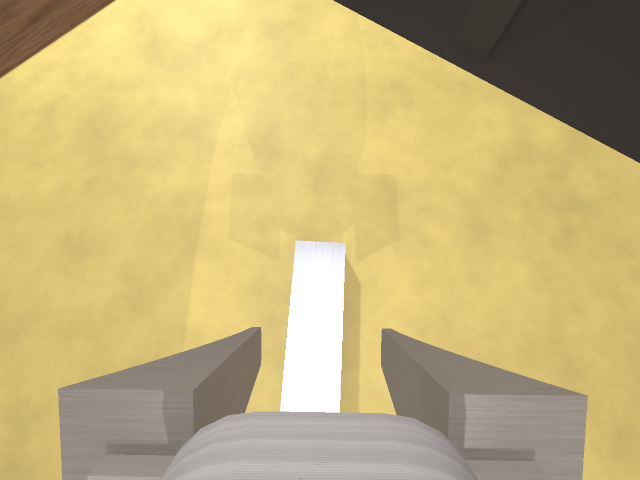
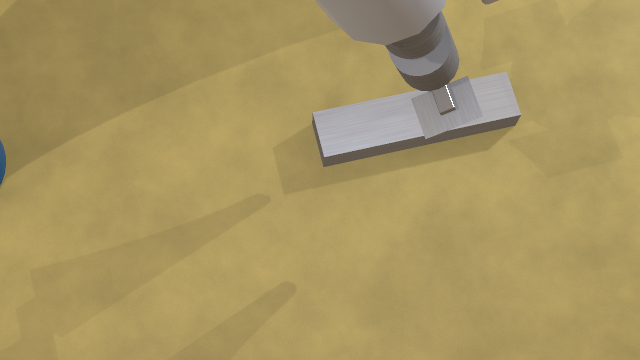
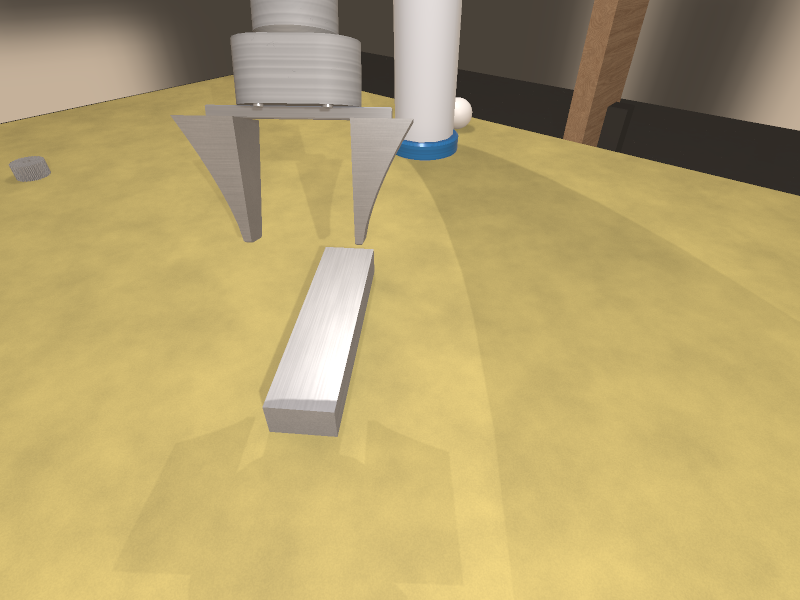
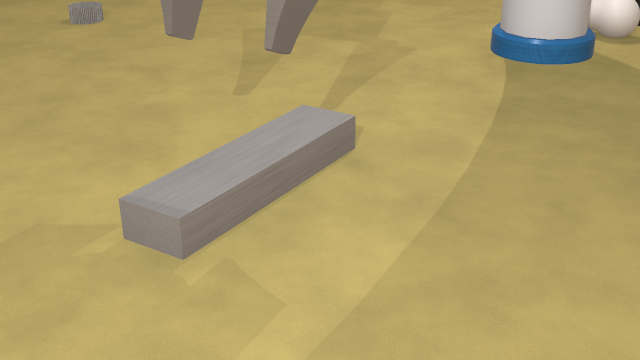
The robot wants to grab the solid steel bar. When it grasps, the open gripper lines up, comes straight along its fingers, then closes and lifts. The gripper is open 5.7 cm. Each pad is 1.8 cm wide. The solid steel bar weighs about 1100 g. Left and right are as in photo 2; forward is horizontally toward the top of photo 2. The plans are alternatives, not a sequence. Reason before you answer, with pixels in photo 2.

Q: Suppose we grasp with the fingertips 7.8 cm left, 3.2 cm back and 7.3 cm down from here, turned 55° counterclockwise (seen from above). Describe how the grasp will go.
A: Open fingertips: (299, 147) and (367, 169)
Their height above the table: 1.1 cm
Way in: clear.
The fingers overlap it by 1.2 cm from their tips.
They meet a corner or a slope.
That's too steep for friction to hold.
Answer: It slips out as the fingers close.

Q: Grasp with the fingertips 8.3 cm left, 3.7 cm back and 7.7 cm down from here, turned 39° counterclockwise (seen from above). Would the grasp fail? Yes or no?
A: Open fingertips: (296, 145) and (356, 184)
Their height above the table: 0.7 cm
Way in: clear.
The fingers overlap it by 1.4 cm from their tips.
They meet a corner or a slope.
That's too steep for friction to hold.
Answer: Yes

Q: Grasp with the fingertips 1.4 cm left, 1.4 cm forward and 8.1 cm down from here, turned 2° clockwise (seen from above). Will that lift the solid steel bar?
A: Open fingertips: (401, 79) and (421, 140)
Their height above the table: 0.3 cm
Way in: a finger hits the solid steel bar at (407, 139).
Answer: No

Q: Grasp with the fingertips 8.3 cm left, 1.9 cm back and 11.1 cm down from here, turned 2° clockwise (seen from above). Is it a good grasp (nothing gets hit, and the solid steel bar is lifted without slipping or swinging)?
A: Open fingertips: (316, 129) and (333, 191)
Their height above the table: -2.8 cm
Way in: a finger hits the table at (296, 121).
Answer: No
